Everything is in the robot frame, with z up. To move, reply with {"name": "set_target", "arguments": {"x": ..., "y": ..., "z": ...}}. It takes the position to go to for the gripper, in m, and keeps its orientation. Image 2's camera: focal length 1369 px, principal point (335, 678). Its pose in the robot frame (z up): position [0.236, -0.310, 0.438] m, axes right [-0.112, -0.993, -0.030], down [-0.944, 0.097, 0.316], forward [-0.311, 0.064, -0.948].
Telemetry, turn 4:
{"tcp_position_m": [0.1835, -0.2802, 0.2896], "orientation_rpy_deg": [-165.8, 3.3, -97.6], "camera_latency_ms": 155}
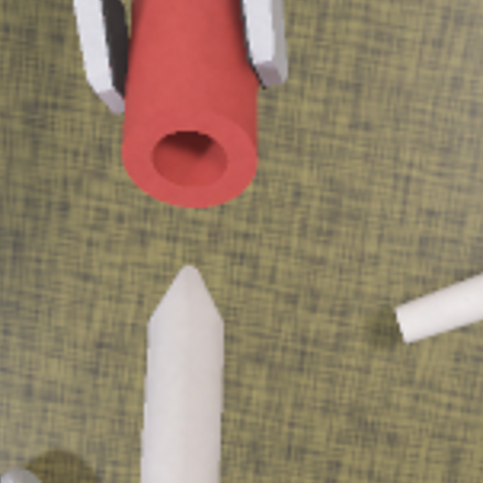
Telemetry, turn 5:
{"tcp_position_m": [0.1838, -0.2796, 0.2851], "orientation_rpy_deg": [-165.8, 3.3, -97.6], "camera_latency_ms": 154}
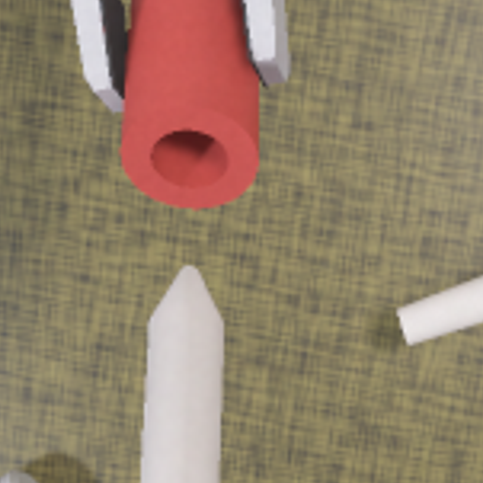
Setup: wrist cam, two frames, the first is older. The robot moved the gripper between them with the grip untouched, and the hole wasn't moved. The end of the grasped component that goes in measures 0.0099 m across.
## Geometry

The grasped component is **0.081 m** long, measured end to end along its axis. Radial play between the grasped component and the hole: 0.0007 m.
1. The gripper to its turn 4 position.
{"name": "set_target", "arguments": {"x": 0.1835, "y": -0.2802, "z": 0.2896}}
